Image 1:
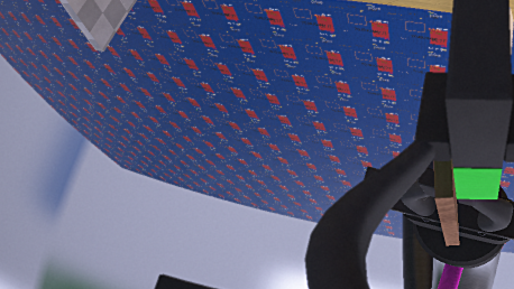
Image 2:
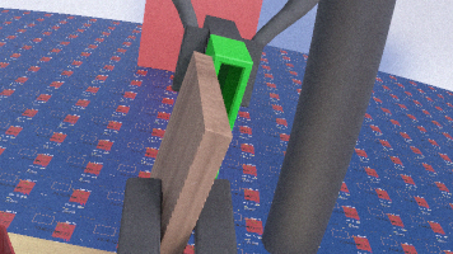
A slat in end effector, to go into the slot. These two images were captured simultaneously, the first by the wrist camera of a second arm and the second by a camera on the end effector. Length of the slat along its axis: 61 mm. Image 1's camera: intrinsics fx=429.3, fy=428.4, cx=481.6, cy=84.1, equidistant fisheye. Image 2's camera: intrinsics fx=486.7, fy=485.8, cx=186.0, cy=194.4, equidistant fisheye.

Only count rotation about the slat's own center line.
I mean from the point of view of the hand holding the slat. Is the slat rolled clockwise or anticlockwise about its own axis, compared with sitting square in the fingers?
Clockwise
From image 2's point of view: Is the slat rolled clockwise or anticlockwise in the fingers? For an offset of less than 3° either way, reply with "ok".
Clockwise
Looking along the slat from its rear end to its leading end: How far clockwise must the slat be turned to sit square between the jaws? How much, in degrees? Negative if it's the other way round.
-18
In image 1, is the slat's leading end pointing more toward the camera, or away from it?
Toward
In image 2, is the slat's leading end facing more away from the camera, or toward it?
Away
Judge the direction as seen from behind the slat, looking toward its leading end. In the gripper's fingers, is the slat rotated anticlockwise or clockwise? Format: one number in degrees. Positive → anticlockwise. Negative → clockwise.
-18
